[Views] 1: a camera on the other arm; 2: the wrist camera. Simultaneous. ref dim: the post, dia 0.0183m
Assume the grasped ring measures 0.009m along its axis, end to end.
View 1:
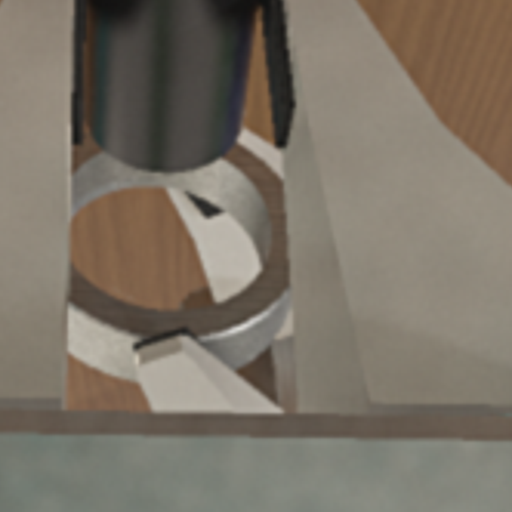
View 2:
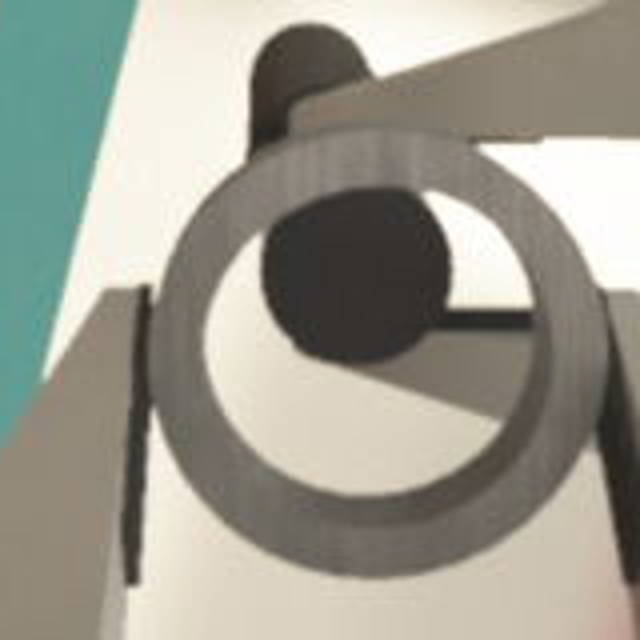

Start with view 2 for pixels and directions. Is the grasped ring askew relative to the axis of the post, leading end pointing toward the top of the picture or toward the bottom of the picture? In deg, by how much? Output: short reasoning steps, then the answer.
Leading end at (370, 336)
10 mm back along its center line: (380, 363)
If it were straight, that would be at (378, 370)
The difference has a component of 6.0 px toward the top of the picture
At about 12.64 px/mm, that's 6.0 / 12.64 = 0.5 mm
Its rear end leans asin(0.5 / 10) = 3° that way, so its leading end points toward the bottom of the picture
=> Down, 3°

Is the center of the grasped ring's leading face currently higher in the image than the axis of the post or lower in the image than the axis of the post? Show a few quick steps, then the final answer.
Leading end at (370, 336), post at (357, 272)
Gap along the axis ≈ 19.5 mm
Pushed straight on, it lands at (357, 282)
Its miss has a component of 10.7 px toward the bottom of the picture
Scale that way ≈ 10.49 px/mm
Offset = 10.7 / 10.49 = 1.0 mm
=> Lower
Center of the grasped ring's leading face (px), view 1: (164, 220)
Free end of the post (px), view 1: (163, 113)
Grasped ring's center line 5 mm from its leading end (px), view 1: (160, 245)
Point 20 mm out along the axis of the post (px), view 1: (155, 223)
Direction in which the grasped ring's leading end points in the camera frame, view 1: [0.06, -0.75, -0.66]
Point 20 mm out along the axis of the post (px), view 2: (370, 325)
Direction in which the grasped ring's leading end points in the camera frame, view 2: [-0.05, -0.20, 0.98]
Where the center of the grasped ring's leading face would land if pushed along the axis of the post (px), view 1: (172, 113)
